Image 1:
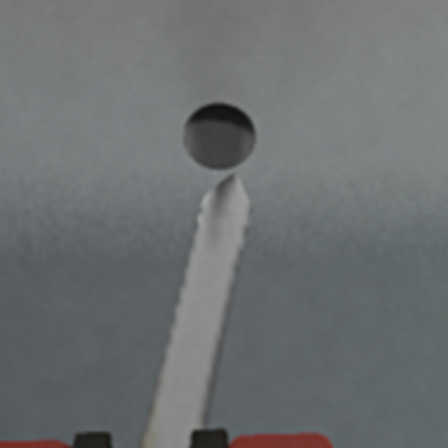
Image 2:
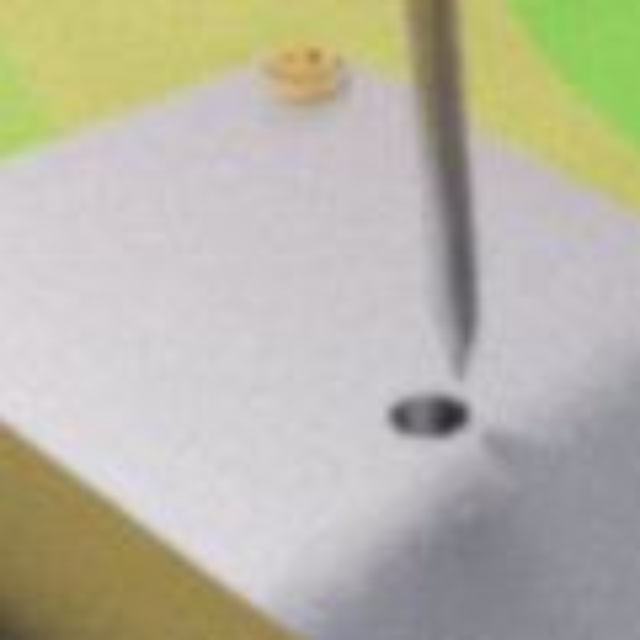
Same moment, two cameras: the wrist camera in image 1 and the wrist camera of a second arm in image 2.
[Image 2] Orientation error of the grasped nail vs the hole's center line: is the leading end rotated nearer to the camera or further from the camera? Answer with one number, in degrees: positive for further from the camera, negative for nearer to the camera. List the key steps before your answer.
If it were straight, the grasped nail would be seen about 57° from end-on
It's seen about 55° from end-on
Its rear end leans 57 - 55 = 2° nearer to the camera, so its leading end points further from the camera
So: +2
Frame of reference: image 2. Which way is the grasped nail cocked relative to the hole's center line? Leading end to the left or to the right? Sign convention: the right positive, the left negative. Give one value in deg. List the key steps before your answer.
Leading end at [461, 379]
20 mm back along its center line: [441, 140]
If it were straight, that would be at [456, 134]
The difference has a component of 15.6 px to the left
At about 14.72 px/mm, that's 15.6 / 14.72 = 1.1 mm
Its rear end leans asin(1.1 / 20) = 3° that way, so its leading end points to the right
So: +3
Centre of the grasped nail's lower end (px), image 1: [233, 175]
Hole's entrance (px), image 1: [219, 136]
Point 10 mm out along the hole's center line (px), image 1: [212, 193]
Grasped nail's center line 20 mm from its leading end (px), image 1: [204, 303]
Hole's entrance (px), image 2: [429, 416]
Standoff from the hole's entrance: 3.2 mm
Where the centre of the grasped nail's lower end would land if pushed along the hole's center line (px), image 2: [461, 417]
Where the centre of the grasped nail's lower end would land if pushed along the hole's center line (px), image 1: [235, 157]
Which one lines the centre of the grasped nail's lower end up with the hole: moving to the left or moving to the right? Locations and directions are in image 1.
Left
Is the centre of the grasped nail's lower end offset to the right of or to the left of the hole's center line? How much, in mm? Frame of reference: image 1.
Right, 1.5 mm
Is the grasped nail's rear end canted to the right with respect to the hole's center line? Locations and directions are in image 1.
No
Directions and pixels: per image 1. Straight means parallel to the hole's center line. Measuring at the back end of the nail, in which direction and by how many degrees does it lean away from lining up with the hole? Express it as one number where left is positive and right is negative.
+3°
